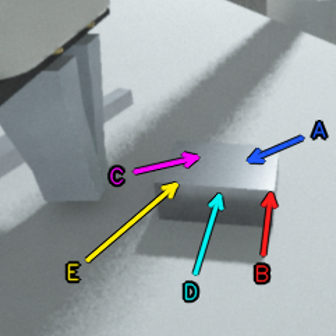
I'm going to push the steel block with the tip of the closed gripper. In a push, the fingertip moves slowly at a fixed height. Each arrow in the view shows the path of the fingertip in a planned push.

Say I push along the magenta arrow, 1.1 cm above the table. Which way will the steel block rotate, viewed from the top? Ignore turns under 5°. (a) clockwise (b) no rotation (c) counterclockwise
a
